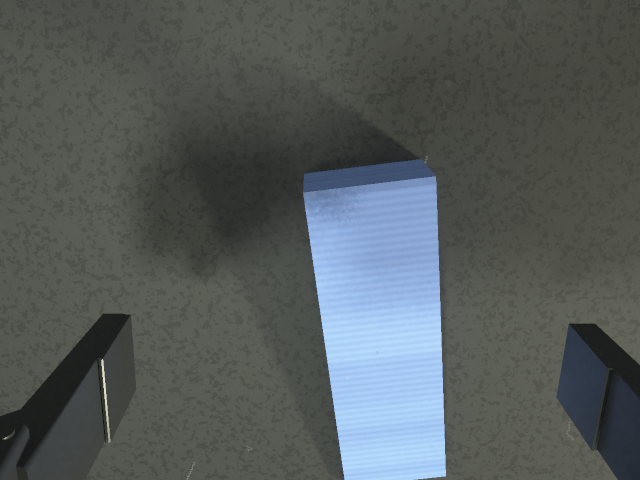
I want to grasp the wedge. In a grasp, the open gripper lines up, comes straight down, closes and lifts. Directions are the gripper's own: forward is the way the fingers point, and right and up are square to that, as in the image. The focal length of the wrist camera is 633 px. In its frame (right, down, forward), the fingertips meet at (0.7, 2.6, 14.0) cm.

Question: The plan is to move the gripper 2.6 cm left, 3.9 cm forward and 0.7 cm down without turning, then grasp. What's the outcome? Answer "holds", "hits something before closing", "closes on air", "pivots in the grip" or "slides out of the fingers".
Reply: hits something before closing

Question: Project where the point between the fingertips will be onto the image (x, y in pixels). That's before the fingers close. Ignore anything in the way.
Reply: (250, 310)

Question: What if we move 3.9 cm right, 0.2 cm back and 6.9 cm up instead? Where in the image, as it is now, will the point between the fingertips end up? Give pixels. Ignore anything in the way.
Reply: (578, 34)

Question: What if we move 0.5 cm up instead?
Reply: (350, 335)
